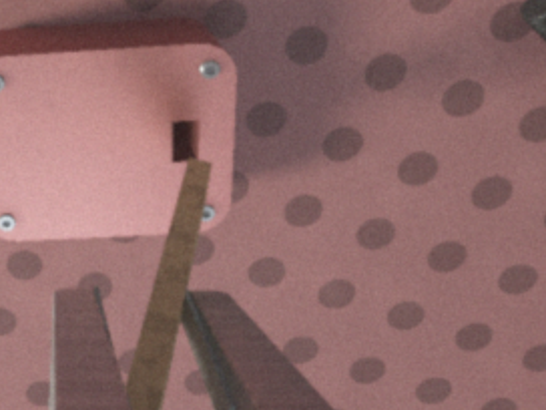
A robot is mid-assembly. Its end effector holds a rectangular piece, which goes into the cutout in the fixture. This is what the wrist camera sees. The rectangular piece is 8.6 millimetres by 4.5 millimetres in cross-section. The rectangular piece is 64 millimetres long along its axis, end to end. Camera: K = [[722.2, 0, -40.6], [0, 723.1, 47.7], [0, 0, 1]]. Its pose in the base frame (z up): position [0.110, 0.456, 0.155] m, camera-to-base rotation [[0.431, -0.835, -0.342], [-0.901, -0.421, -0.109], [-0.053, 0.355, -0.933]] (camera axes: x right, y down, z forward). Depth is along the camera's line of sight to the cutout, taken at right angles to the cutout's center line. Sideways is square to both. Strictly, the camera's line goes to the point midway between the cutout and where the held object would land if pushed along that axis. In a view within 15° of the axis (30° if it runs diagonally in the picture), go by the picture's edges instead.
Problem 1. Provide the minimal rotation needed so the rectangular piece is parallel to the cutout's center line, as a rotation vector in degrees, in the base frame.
[18, 11, 0]
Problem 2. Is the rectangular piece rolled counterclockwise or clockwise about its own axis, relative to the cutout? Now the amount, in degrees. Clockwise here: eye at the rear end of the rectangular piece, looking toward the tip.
clockwise, 6 degrees
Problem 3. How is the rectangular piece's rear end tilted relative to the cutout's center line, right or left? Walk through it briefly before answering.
Tip at x=197, y=178
50 mm back along its center line: x=154, y=356
If it were straight, that would be at x=290, y=369
The difference has a component of 117.4 px left
At about 7.23 px/mm, that's 117.4 / 7.23 = 16.2 mm
Its rear end leans asin(16.2 / 50) = 19° that way, so its tip points right
Answer: left
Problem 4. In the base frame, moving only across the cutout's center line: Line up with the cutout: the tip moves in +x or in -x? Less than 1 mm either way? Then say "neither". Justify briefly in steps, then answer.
Move right ≈ 1.0 mm, along [0.81, -0.58, 0.00]
Move away from the camera ≈ -3.6 mm, along [-0.58, -0.81, 0.00]
x: 1.0 × 0.81 + -3.6 × -0.58 = 2.9 mm
Answer: +x
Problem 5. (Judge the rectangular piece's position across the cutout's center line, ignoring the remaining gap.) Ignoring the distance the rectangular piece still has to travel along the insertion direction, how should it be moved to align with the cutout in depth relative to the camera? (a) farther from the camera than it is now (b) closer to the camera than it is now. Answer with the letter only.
b
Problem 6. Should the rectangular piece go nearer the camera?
Yes
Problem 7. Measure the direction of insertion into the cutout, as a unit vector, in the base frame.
[0.00, 0.00, -1.00]
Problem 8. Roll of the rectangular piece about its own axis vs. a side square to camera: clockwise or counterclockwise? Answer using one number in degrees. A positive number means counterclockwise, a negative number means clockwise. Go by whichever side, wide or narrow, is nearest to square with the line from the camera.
4
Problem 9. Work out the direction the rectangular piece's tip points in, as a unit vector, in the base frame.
[0.18, -0.30, -0.94]
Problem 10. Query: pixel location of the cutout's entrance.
x=185, y=141
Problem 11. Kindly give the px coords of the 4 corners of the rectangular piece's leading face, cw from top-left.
x=188, y=157, x=212, y=162, x=206, y=199, x=183, y=193
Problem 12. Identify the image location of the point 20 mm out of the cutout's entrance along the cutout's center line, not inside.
x=211, y=193
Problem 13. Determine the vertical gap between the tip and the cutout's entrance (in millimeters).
8.7 mm
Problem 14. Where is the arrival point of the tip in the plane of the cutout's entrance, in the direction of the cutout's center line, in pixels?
x=187, y=157
